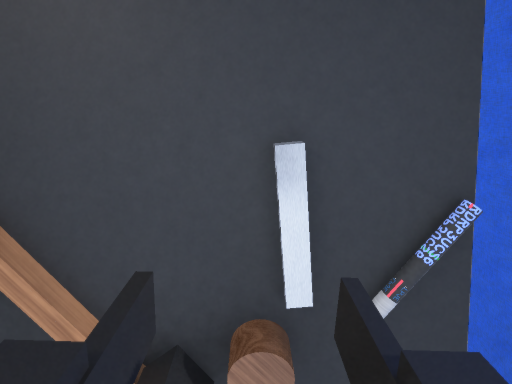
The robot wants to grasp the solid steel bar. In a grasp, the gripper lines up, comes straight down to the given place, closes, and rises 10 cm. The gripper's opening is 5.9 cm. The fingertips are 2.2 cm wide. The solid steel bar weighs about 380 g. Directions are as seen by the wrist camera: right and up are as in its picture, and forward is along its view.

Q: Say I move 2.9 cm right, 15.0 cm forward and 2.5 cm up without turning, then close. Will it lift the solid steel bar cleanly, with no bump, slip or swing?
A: Yes

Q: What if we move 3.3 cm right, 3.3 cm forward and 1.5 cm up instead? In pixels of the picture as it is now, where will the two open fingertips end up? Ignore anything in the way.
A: (256, 239) and (393, 244)

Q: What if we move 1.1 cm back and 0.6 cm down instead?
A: (142, 335) and (346, 340)

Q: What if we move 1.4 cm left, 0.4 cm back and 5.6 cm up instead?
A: (104, 126) and (294, 133)

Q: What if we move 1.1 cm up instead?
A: (155, 268) and (336, 274)
